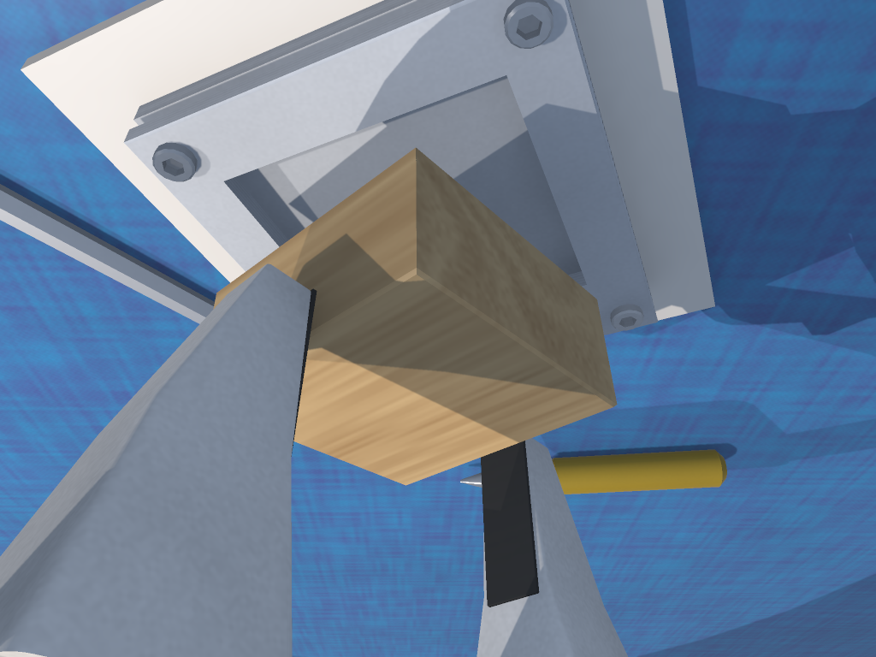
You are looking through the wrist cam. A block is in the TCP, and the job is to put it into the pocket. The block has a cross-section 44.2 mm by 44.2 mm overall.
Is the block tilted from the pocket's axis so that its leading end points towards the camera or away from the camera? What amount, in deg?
towards, 3°
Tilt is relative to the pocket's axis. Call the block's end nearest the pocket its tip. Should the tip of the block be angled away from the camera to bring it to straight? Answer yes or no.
yes
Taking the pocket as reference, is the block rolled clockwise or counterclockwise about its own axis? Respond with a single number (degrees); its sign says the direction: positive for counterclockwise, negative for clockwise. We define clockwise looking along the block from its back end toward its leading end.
19
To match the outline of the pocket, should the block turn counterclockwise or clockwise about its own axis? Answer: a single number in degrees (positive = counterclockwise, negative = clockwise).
-19
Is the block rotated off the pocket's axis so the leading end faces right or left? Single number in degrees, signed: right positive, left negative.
-1
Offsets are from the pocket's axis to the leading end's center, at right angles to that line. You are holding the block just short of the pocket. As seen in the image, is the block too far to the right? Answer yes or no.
No
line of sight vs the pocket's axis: 44°
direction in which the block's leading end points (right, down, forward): [-0.02, -0.82, 0.57]
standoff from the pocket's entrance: 12.4 mm
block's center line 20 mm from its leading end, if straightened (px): [407, 396]
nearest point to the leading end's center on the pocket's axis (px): [419, 290]
